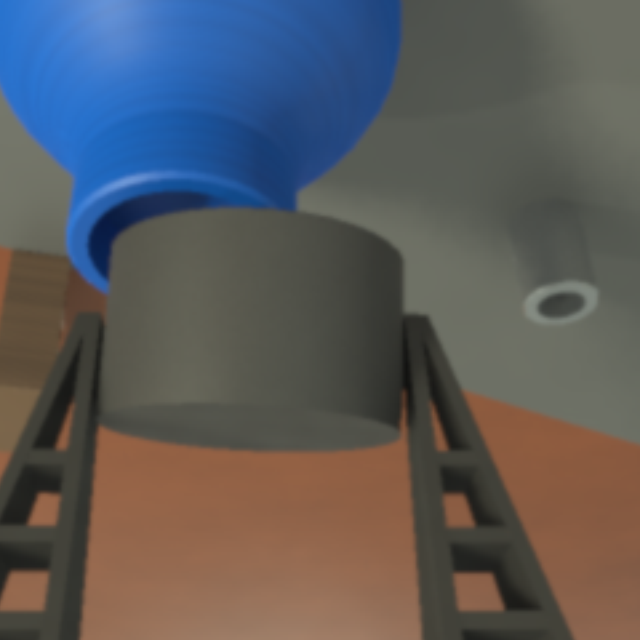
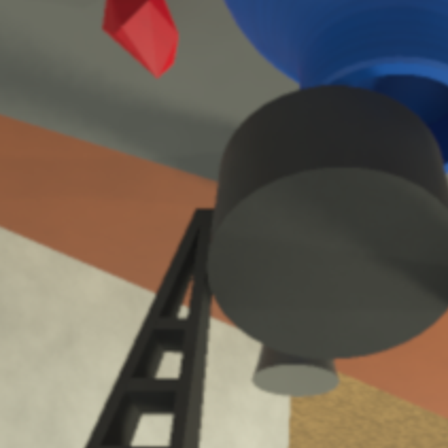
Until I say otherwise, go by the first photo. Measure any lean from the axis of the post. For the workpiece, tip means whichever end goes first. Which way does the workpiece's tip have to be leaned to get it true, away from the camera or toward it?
Away
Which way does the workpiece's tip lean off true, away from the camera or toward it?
Toward
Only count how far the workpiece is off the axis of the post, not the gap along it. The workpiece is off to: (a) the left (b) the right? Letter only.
b
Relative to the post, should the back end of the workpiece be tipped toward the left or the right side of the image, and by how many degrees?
Toward the right side, 2 degrees
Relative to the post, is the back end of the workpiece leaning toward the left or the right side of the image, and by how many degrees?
Toward the left side, 2 degrees
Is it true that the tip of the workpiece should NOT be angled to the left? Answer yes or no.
no
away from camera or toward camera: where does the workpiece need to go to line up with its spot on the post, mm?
away from camera, 7.9 mm
